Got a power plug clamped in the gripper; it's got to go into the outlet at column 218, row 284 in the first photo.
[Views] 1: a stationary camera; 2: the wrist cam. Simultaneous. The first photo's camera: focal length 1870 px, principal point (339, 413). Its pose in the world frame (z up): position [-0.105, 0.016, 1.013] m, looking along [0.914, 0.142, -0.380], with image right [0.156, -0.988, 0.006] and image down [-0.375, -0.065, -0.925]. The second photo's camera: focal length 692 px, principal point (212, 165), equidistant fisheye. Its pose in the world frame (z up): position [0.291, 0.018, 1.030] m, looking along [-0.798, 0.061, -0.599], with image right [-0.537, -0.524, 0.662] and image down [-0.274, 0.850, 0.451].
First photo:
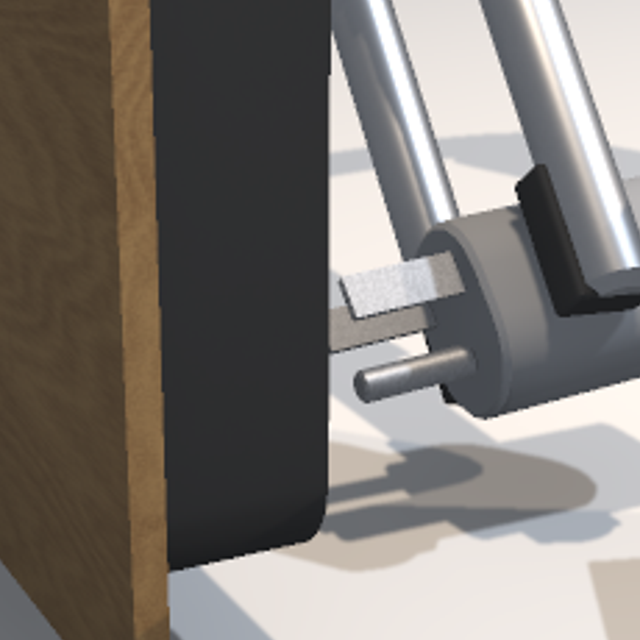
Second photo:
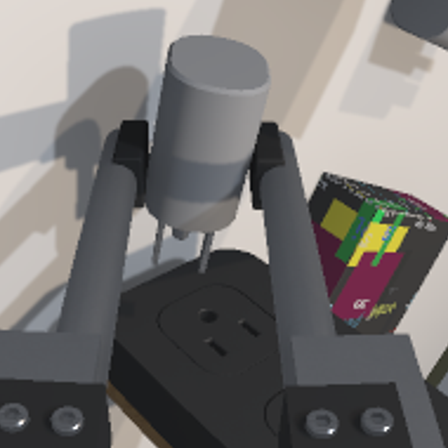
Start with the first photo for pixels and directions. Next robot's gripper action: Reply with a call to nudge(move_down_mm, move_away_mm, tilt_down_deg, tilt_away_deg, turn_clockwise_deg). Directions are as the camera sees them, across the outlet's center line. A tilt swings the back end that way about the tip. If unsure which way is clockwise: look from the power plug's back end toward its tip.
nudge(-11.5, -10.6, 4, 4, -41)
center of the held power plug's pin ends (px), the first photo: (345, 350)
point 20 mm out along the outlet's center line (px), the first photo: (354, 263)
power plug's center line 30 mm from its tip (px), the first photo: (529, 304)
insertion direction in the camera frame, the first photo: [-0.89, 0.17, -0.43]
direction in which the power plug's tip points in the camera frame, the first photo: [-0.90, 0.24, -0.36]
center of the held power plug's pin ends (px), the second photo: (179, 249)
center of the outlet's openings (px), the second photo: (221, 327)
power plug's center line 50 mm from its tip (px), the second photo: (213, 89)
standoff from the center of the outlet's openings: 22 mm
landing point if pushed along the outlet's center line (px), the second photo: (173, 306)
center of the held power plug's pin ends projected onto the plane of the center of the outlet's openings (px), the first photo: (203, 375)

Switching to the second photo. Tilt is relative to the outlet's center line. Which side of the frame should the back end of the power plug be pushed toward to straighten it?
Left

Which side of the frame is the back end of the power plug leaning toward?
Right

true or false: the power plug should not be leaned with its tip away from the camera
true

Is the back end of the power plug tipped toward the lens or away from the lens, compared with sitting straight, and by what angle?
Toward the lens, 2°
